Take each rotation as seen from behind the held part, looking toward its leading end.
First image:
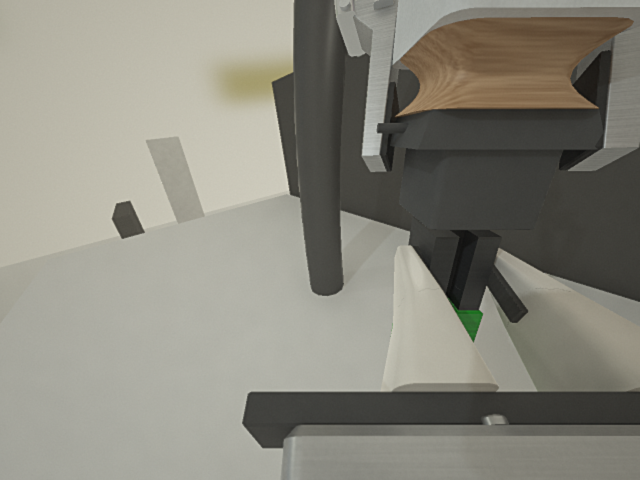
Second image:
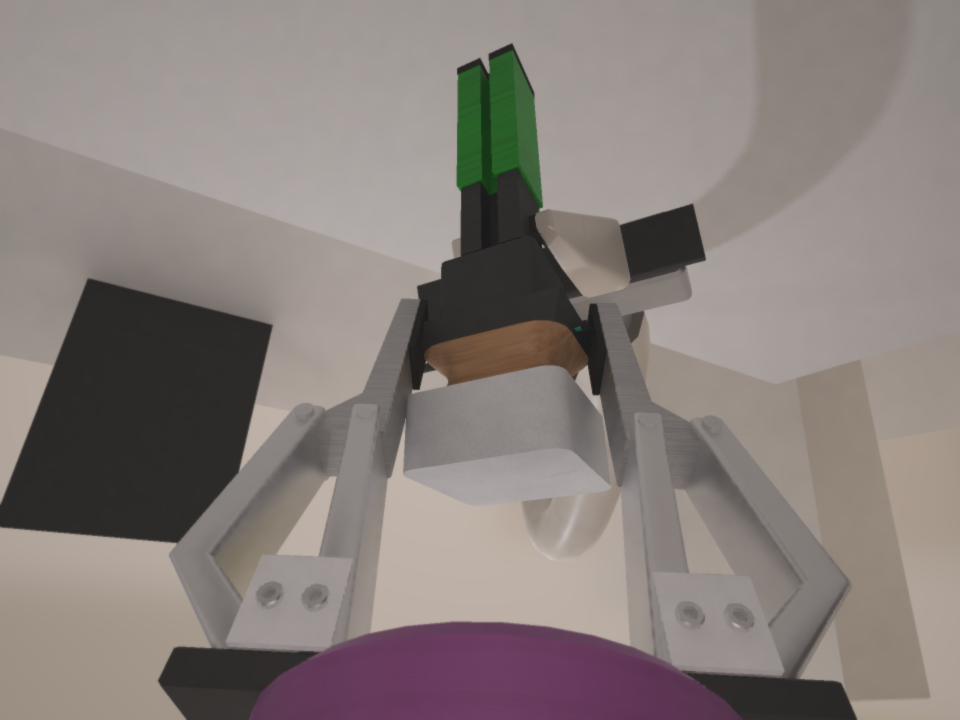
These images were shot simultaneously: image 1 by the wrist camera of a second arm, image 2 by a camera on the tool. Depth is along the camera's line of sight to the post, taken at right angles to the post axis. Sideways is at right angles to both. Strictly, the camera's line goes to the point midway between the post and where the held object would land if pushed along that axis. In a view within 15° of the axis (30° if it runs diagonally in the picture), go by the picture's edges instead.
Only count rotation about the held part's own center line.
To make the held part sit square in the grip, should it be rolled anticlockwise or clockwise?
clockwise

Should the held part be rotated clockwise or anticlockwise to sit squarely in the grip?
clockwise
